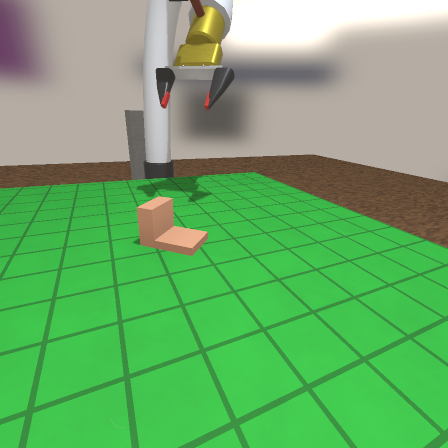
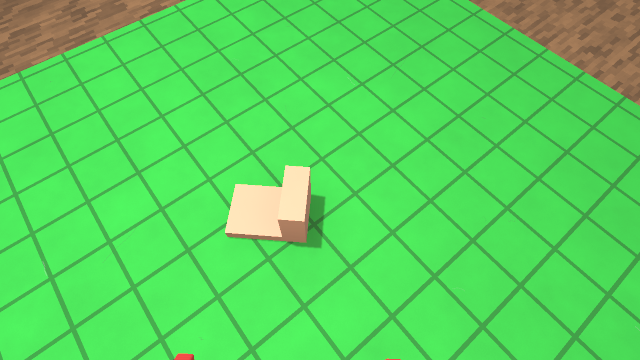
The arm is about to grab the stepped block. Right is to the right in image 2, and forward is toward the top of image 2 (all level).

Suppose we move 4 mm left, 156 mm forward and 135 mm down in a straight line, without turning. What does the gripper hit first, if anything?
Nothing
